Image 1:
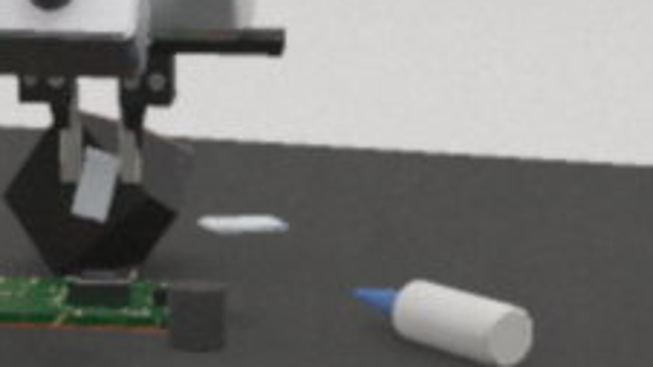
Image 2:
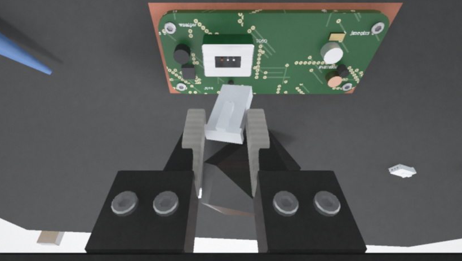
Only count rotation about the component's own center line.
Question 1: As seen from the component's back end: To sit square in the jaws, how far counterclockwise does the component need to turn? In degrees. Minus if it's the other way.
-10
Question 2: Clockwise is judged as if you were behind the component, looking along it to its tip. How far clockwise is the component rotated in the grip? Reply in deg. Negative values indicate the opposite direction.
-10
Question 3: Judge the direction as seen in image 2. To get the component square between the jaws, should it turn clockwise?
yes
